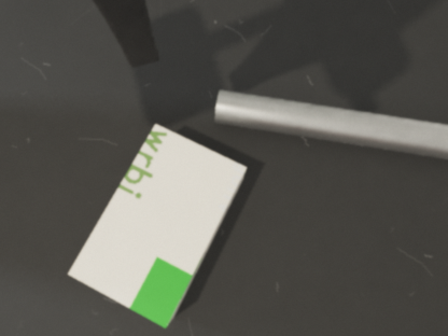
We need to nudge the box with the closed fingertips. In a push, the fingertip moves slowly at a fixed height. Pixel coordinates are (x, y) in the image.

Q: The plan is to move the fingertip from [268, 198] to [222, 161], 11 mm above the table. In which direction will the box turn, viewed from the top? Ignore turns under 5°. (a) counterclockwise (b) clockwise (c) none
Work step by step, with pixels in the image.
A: In the image, it goes mostly left.
The center of mass is at [164, 221].
The push's line passes above the center of mass.
Pushing left, above the center of mass, turns it counterclockwise.
Answer: a
